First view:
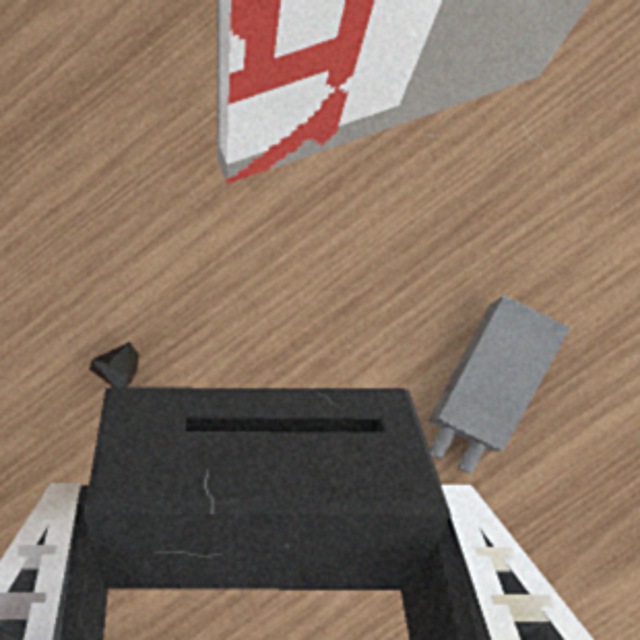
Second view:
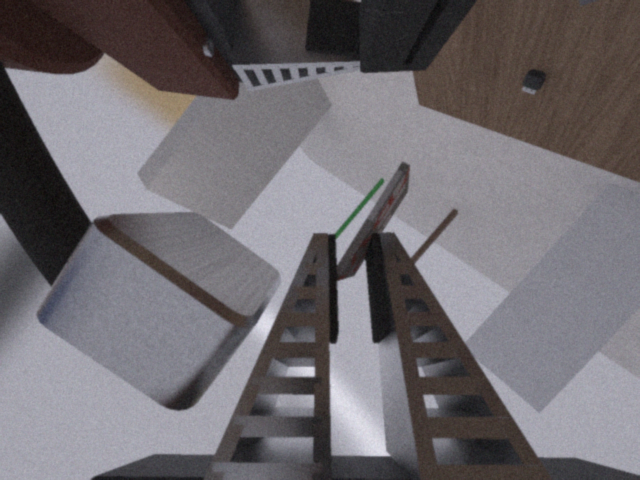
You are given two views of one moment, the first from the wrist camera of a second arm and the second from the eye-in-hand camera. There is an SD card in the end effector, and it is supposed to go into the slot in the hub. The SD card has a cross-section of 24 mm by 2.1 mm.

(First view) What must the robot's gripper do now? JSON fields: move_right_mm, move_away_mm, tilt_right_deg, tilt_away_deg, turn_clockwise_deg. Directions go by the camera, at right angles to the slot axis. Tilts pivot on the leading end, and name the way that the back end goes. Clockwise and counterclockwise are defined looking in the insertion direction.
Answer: {"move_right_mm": -3.3, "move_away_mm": 2.4, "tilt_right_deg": -6, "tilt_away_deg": 33, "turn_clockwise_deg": 19}
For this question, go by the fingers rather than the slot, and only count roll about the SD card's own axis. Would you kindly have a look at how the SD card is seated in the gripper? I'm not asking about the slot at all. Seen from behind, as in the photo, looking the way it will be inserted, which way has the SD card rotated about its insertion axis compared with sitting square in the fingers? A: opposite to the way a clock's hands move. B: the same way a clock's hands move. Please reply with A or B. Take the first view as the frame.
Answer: A
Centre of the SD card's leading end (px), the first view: (377, 119)
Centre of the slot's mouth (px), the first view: (284, 423)
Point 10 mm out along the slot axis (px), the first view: (294, 357)
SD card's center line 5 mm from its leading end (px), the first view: (400, 59)
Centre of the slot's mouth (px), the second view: (422, 38)
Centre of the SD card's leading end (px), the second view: (405, 178)
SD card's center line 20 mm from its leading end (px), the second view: (366, 240)
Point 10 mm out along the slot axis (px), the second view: (422, 81)
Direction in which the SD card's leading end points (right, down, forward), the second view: [0.52, -0.85, -0.09]
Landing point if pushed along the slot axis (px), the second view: (406, 45)
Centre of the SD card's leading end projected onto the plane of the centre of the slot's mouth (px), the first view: (308, 441)
